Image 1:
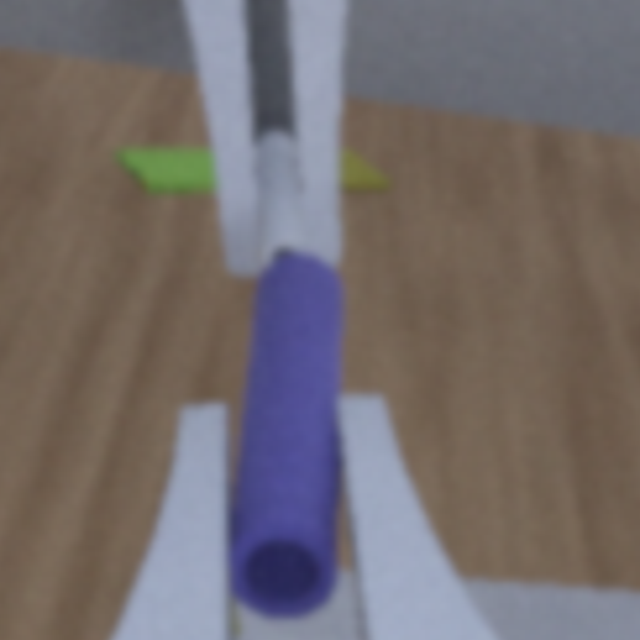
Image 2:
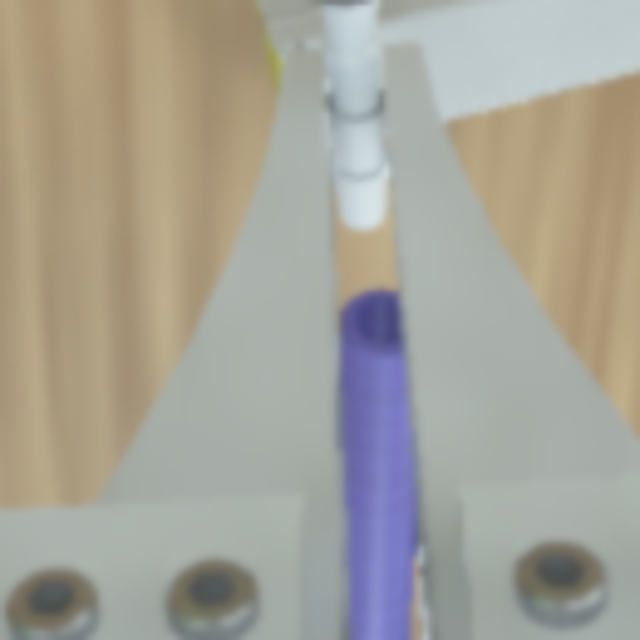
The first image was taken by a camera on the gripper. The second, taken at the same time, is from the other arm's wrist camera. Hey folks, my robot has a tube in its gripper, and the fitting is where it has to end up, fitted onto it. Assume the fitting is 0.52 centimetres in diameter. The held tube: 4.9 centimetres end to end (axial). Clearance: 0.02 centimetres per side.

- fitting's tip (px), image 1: (283, 257)
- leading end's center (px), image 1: (299, 291)
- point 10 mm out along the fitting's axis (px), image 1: (286, 301)
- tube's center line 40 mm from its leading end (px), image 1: (286, 506)
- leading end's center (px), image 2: (383, 320)
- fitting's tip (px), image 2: (362, 212)
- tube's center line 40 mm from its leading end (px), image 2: (373, 585)
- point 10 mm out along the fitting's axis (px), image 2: (367, 287)
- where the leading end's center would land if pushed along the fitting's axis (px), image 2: (378, 229)
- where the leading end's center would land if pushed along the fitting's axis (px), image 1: (294, 238)
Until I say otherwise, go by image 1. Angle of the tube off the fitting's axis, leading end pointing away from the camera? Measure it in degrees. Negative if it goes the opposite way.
2
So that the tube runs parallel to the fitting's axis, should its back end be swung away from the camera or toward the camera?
away
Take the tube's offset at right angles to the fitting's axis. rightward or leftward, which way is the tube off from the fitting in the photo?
rightward
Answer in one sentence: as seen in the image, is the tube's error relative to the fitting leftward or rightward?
Its error is rightward.
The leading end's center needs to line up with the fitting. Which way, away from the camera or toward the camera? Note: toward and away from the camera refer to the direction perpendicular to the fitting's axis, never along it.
away
